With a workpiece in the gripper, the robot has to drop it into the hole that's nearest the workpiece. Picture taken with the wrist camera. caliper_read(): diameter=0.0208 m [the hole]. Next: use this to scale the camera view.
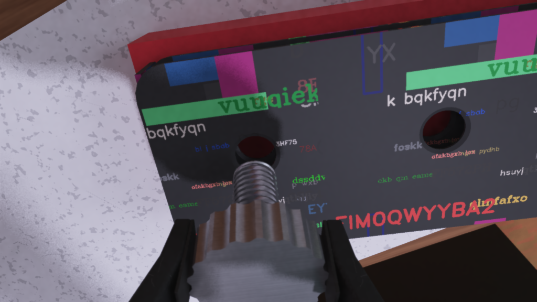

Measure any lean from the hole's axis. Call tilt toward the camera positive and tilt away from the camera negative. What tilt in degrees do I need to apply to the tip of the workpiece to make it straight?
-11°

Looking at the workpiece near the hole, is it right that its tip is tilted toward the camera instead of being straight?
Yes

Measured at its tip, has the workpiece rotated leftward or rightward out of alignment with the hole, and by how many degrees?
Leftward, 4°

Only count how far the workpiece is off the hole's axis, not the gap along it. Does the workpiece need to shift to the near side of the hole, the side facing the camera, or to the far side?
near

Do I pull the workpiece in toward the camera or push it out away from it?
Pull it in toward the camera, 1.2 mm.
